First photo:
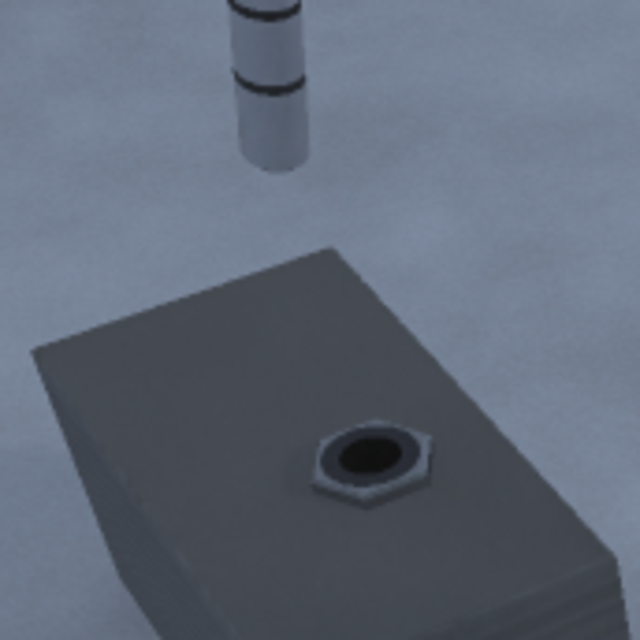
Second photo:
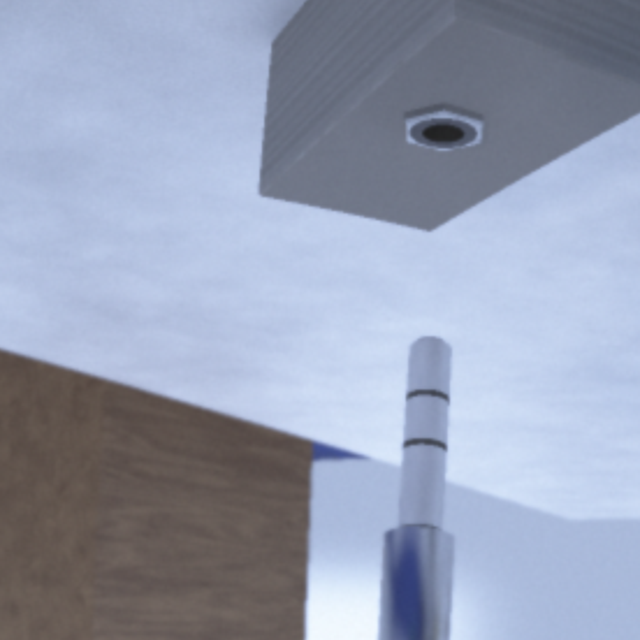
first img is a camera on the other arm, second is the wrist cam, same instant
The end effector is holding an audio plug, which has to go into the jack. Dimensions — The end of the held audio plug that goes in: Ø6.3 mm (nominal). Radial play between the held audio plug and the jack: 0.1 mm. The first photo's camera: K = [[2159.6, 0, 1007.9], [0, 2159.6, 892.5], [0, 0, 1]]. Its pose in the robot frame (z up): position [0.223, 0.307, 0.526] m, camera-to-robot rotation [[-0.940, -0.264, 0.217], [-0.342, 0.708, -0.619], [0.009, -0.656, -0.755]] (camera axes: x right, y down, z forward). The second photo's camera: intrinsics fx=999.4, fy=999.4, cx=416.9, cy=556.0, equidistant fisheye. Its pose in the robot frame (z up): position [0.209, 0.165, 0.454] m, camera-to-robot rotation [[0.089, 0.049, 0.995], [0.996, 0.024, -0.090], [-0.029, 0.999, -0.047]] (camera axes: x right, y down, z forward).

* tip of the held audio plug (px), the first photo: (275, 159)
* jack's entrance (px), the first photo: (370, 456)
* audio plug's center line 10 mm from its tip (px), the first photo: (269, 65)
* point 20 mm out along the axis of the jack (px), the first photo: (327, 294)
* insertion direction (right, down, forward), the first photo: [-0.01, 0.66, 0.76]
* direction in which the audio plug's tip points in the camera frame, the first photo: [-0.20, 0.60, 0.78]
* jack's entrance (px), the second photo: (443, 133)
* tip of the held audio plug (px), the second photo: (430, 342)
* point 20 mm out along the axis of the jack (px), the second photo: (440, 251)
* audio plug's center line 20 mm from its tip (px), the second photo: (423, 468)
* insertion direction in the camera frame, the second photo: [0.03, -1.00, 0.05]
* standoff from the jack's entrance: 33.4 mm
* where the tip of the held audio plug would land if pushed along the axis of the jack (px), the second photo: (436, 141)
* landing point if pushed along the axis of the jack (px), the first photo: (352, 442)

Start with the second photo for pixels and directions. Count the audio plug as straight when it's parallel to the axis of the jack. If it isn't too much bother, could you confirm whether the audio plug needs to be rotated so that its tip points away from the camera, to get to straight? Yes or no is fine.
No

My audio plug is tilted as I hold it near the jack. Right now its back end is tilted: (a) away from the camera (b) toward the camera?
b

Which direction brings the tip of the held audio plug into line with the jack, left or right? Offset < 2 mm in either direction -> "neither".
neither

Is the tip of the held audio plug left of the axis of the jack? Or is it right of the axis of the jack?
left

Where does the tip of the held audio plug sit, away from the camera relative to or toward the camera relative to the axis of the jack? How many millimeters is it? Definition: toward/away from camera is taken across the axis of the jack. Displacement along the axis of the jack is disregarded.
3.1 mm away

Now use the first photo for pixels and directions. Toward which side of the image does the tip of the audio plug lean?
Left
